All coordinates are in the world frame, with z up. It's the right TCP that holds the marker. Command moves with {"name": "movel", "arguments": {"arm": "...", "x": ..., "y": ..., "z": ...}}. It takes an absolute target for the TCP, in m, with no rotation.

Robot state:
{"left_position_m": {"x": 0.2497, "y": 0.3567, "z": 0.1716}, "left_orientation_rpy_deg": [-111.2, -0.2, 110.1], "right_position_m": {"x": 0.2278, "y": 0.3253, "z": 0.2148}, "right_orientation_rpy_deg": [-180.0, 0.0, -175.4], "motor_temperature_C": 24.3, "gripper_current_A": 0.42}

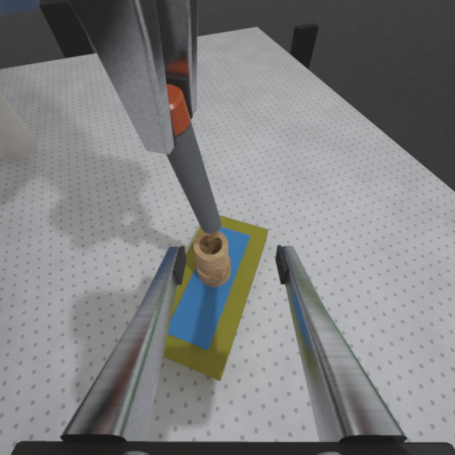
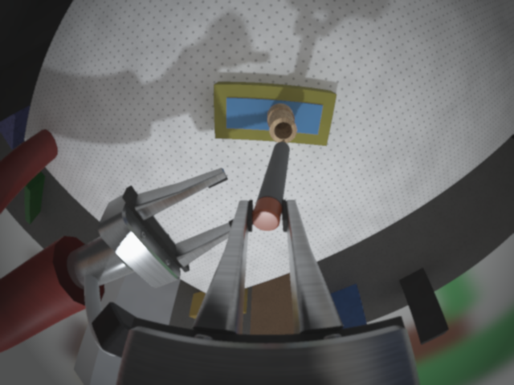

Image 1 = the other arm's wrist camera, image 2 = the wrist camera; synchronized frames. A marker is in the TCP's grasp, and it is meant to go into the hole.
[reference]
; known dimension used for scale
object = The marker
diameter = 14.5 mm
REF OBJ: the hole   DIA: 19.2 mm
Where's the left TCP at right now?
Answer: {"x": 0.2497, "y": 0.3567, "z": 0.1716}
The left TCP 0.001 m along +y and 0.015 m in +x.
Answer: {"name": "movel", "arguments": {"arm": "left", "x": 0.2647, "y": 0.3577, "z": 0.1716}}
